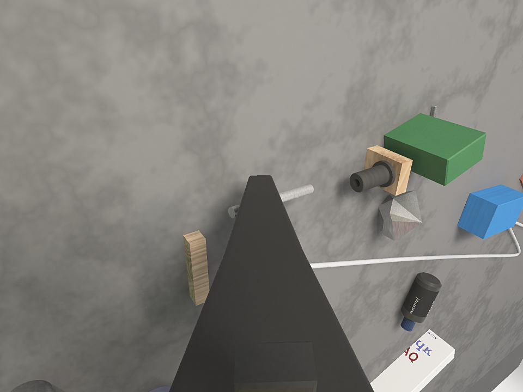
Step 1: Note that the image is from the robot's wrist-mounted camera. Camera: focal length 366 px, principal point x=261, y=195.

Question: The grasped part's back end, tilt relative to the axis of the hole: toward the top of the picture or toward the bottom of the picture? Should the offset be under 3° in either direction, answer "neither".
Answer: neither
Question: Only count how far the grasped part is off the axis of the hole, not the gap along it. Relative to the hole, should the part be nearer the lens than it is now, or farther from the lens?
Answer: Farther
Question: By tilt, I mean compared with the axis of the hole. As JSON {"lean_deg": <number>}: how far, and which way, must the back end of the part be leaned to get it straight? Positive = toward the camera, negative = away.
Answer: {"lean_deg": -11}
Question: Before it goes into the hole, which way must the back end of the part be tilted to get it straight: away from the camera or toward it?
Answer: The back end must be tilted 11° away from the camera.
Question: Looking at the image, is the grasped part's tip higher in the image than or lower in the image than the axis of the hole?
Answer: Higher
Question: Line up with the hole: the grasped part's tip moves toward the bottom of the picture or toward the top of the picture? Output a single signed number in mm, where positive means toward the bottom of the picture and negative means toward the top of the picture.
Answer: 4.4
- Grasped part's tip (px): x=310, y=188
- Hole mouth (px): x=356, y=183
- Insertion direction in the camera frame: [0.85, -0.27, 0.46]
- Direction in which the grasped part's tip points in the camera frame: [0.75, -0.21, 0.62]
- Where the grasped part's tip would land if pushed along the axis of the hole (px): x=360, y=172
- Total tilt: 11°
